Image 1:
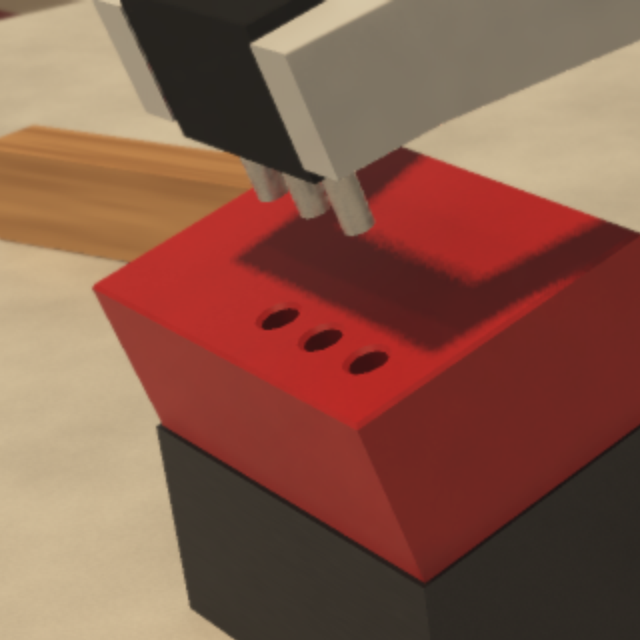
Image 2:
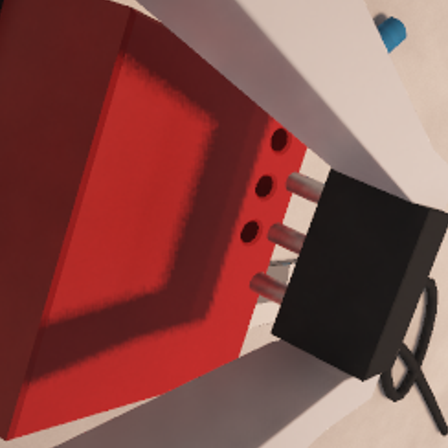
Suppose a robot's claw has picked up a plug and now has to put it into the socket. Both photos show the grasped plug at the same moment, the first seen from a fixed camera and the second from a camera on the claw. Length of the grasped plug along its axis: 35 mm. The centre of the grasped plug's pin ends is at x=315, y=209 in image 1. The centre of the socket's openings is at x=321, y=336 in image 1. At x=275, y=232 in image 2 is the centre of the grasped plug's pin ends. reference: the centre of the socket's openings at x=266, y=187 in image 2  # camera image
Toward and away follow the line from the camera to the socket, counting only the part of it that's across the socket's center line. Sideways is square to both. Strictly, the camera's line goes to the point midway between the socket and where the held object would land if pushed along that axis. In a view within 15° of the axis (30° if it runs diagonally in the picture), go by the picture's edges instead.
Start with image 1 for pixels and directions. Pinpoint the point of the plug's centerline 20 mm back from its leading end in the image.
x=260, y=85
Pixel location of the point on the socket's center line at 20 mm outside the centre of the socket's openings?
x=269, y=218
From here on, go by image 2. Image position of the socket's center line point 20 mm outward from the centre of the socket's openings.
x=334, y=214
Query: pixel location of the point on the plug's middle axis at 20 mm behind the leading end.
x=349, y=266
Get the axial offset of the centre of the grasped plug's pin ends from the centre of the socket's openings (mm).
13.7
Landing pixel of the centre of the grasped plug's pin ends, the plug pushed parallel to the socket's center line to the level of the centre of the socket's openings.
x=226, y=211
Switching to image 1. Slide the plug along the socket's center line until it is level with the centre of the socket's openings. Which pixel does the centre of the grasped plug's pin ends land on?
x=349, y=288
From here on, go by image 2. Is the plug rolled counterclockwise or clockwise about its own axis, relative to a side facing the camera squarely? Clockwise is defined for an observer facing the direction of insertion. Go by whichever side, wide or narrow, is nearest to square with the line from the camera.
Counterclockwise
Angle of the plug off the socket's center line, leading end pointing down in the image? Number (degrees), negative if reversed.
-2
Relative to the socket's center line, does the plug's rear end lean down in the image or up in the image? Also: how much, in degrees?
2° down
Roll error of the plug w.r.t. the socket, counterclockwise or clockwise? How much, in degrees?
0°
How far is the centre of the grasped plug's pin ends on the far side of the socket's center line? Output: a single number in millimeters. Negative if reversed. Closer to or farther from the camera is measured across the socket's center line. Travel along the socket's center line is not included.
-8.7
